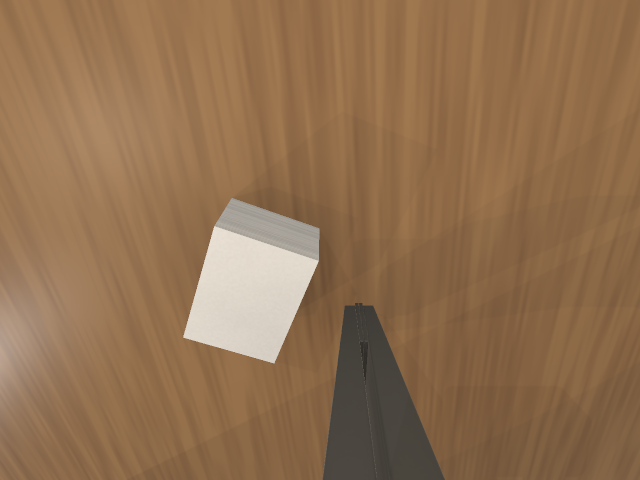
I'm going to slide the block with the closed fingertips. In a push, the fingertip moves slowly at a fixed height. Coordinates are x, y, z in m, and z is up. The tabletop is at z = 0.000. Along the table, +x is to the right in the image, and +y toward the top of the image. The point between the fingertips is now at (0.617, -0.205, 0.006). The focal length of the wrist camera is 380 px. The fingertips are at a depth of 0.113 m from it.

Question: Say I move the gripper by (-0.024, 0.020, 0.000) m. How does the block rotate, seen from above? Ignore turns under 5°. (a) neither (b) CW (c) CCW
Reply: c

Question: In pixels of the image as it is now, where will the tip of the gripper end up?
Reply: (273, 266)

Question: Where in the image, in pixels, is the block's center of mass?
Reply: (253, 281)

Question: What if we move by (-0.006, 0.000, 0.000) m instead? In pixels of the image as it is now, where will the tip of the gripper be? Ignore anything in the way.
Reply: (336, 326)

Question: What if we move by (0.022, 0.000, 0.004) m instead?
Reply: (435, 335)
